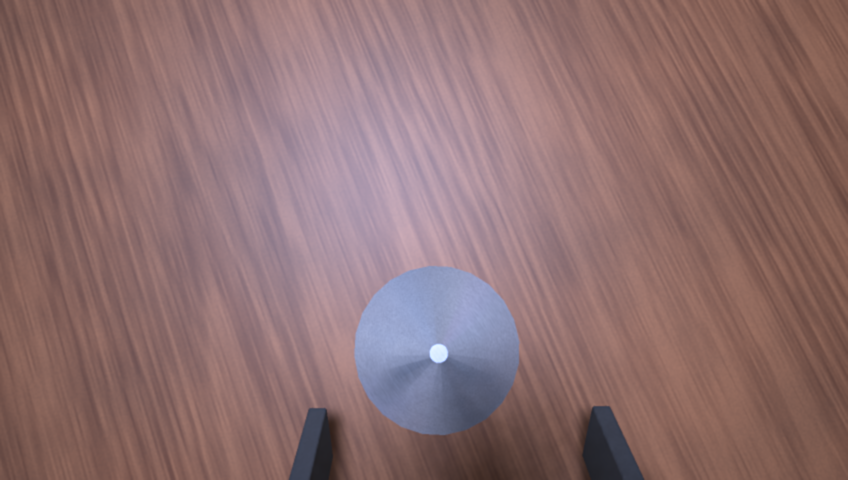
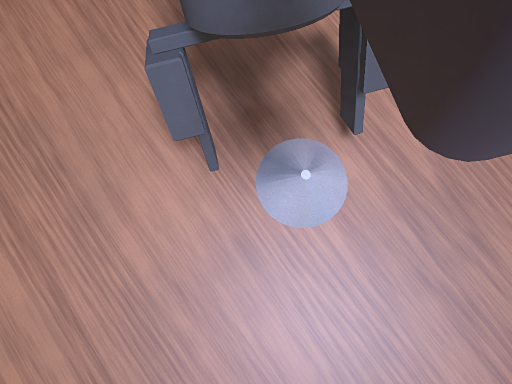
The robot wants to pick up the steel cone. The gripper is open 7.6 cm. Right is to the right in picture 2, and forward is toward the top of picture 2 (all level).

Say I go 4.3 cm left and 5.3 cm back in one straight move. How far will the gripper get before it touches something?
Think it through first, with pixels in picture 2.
Path of the gripper's tip: (282, 142) to (204, 237)
Height above the table: 1.0 cm to 1.0 cm
After 2.5 cm, a finger hits the steel cone at (316, 148).
Answer: About 2.5 cm
